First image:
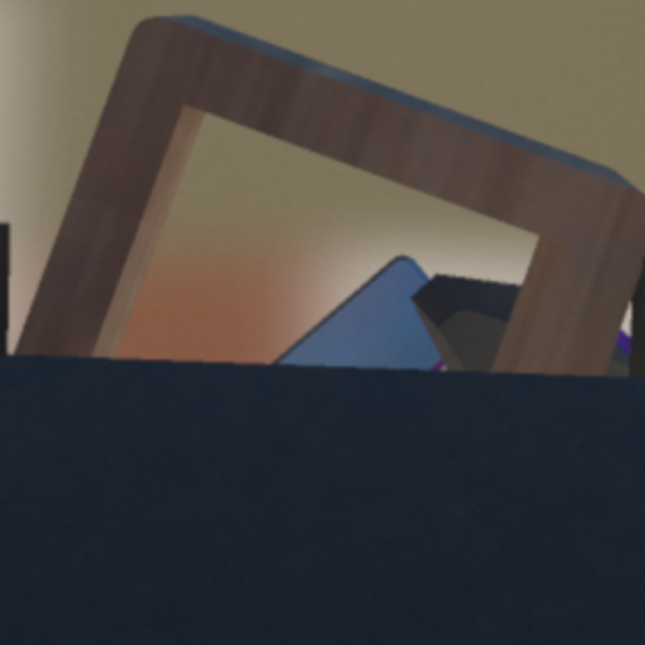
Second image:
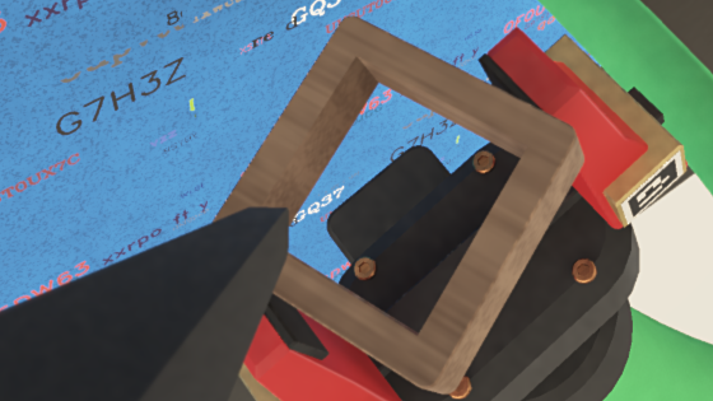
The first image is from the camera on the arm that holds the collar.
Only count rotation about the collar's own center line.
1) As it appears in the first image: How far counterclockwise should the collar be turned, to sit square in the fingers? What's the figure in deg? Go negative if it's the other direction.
18

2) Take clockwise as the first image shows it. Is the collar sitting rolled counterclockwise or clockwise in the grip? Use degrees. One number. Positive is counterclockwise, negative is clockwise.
-18
